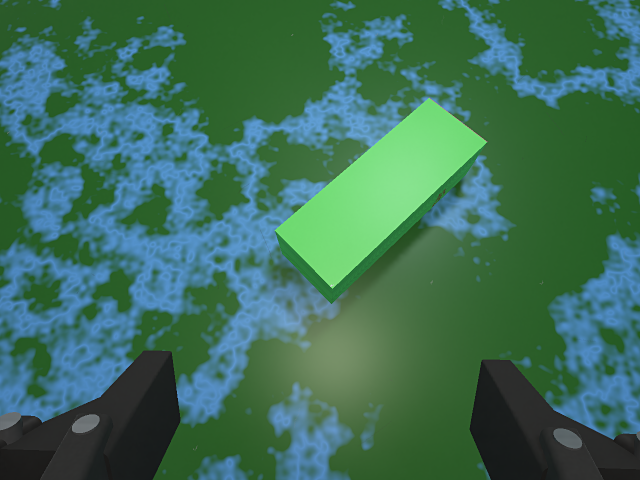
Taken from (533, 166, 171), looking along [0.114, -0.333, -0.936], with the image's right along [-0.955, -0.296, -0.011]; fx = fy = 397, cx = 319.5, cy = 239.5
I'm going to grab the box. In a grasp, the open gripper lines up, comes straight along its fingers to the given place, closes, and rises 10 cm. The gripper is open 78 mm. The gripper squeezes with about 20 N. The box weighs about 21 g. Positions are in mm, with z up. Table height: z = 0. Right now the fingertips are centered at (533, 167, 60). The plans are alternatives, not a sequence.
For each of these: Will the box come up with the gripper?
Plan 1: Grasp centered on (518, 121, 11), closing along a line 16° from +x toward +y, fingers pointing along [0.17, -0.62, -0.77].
No
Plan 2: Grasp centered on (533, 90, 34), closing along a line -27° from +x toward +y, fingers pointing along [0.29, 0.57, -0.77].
Yes
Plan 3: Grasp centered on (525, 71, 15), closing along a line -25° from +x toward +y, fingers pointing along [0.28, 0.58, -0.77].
Yes
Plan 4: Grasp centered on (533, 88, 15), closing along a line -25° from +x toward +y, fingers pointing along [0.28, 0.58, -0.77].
Yes
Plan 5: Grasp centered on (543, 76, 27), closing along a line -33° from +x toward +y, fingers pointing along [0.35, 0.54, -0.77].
Yes
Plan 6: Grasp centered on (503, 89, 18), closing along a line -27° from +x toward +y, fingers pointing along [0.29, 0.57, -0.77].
No
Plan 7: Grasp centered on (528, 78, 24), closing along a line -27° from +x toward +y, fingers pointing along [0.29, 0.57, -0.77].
Yes
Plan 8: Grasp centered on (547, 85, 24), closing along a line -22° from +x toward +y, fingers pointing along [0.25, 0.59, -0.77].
Yes
